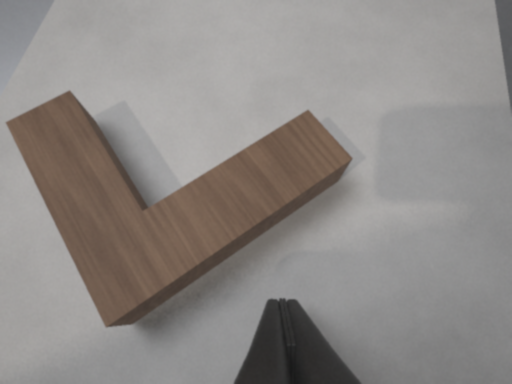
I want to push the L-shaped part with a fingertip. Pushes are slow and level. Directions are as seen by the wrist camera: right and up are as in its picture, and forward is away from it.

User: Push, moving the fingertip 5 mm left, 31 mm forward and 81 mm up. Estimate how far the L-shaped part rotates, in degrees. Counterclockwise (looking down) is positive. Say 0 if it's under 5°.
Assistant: 33

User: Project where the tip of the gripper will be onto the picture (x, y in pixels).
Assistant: (265, 126)

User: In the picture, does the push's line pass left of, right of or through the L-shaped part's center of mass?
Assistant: Right of it

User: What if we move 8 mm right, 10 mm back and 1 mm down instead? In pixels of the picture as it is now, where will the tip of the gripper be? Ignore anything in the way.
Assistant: (305, 333)

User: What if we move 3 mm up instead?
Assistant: (281, 312)
